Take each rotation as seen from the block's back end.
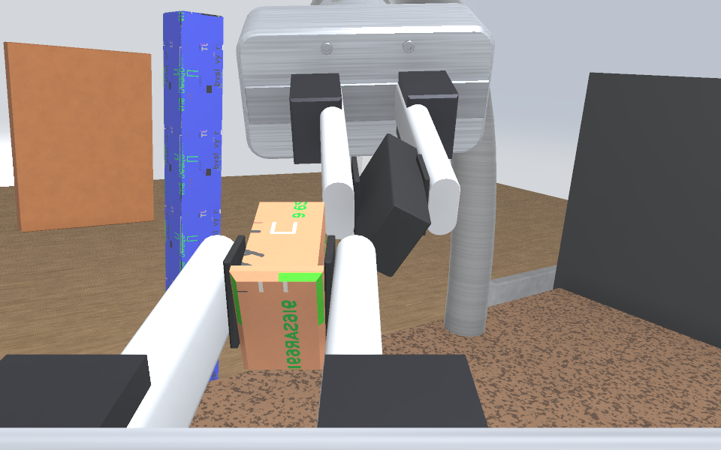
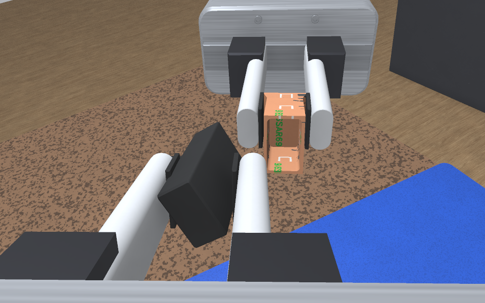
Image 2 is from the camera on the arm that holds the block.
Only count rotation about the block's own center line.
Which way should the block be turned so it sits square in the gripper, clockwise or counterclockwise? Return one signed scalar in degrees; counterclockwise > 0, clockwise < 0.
-30
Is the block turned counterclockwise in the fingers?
Yes
